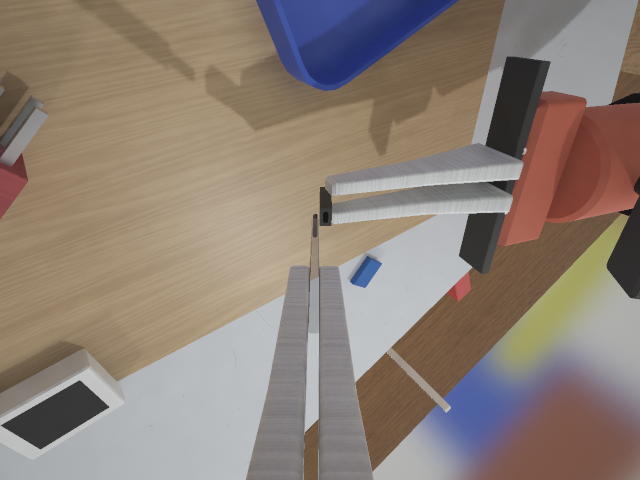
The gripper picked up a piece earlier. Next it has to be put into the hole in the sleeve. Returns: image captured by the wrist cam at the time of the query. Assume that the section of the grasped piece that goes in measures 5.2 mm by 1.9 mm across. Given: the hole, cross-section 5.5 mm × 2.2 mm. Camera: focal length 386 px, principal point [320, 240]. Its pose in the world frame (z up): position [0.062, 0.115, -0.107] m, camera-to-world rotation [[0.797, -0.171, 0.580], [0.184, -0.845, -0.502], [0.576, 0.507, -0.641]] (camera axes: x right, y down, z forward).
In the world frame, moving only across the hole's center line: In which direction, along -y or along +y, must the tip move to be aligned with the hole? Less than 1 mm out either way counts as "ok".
ok
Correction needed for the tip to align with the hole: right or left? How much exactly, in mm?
4.4 mm right
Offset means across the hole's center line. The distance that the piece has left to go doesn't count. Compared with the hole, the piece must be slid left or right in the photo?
Right
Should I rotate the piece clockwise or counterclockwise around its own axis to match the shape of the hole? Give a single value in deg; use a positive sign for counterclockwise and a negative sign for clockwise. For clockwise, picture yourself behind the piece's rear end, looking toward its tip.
0
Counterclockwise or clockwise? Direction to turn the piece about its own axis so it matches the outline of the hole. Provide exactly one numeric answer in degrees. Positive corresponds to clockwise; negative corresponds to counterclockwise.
0
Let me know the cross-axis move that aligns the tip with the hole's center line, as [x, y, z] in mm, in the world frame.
[3.7, -0.3, 2.7]
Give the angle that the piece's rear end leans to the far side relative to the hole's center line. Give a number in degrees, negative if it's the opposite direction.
-4
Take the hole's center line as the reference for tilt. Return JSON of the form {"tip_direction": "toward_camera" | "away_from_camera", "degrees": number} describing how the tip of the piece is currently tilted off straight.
{"tip_direction": "away_from_camera", "degrees": 4}
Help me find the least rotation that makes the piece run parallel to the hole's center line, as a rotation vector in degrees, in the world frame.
[3, 0, 2]
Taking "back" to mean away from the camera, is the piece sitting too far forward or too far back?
too far forward
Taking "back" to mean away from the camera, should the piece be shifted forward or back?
back
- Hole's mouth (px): [325, 217]
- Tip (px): [315, 219]
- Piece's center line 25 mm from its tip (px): [314, 247]
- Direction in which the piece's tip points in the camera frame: [-0.01, -0.46, 0.89]
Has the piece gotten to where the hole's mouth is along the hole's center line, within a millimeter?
No
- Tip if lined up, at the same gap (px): [325, 221]
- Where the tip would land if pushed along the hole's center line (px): [315, 215]
